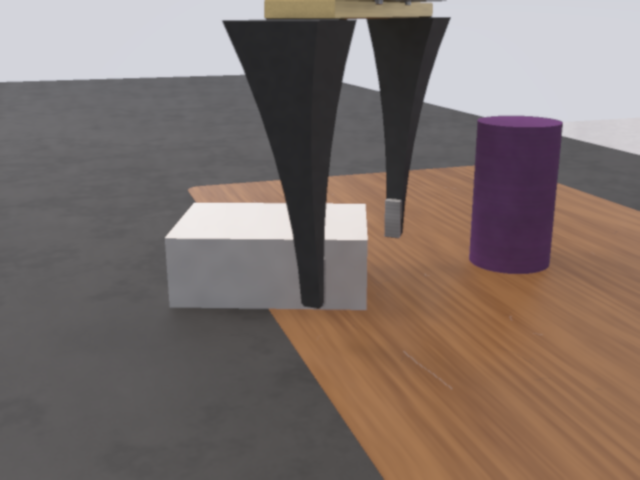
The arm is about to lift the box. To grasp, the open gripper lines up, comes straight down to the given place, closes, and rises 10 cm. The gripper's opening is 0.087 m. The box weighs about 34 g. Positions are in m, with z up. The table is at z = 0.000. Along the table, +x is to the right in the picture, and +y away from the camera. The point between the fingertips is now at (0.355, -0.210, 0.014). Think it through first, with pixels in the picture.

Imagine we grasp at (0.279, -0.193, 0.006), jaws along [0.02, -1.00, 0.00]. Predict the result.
Open fingertips: (200, 242) and (168, 310)
Their height above the table: 0.006 m
Way in: clear.
The fingers overlap it by 0.024 m from their tips.
Width at the pads: 0.055 m
Once gripped, the pads press on it head-on.
Weight: about 34 g
Center of mass: (273, 252), 0.039 m horizontally from the middle of where it's gripped
The pads can hold that.
Answer: It's held firmly, and lifts cleanly.
